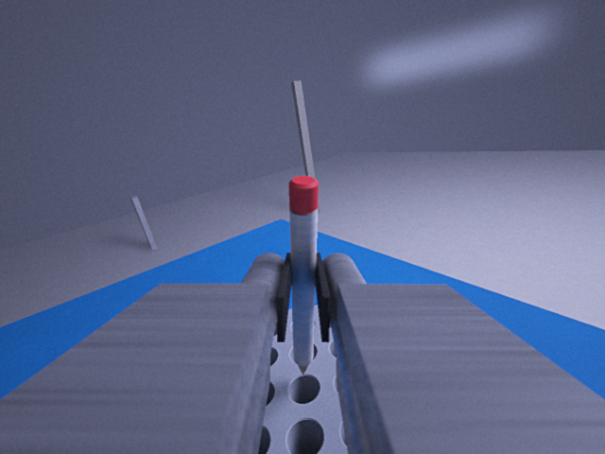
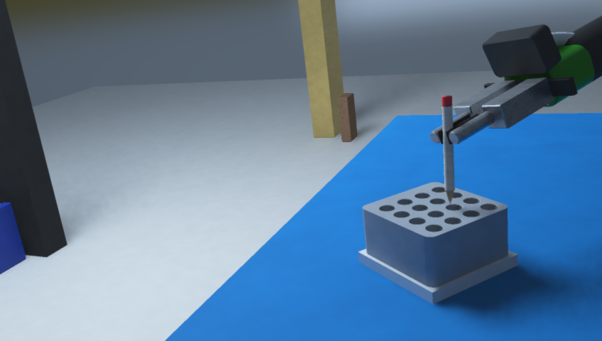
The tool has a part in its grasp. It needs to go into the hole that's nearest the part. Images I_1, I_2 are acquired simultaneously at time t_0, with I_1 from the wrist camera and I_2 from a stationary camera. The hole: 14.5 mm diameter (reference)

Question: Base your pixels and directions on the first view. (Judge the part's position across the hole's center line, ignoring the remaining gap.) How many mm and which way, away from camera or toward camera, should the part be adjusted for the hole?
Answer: 4.2 mm toward the camera.

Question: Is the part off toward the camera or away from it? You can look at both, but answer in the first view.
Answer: away

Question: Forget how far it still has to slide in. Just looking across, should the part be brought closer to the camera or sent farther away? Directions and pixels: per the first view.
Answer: closer

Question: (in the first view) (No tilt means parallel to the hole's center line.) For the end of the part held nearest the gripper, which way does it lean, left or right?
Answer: right

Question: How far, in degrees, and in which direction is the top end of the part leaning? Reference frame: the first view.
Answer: 7° to the right

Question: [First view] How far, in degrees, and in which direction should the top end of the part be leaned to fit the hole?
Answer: 7° to the left

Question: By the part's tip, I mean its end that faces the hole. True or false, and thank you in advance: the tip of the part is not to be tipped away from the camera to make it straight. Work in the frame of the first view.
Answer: True

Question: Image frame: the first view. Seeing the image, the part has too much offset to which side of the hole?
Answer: The right

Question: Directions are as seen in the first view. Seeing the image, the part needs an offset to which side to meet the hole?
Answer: The left

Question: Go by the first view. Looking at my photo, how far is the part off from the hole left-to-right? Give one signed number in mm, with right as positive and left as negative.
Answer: +1.1 mm
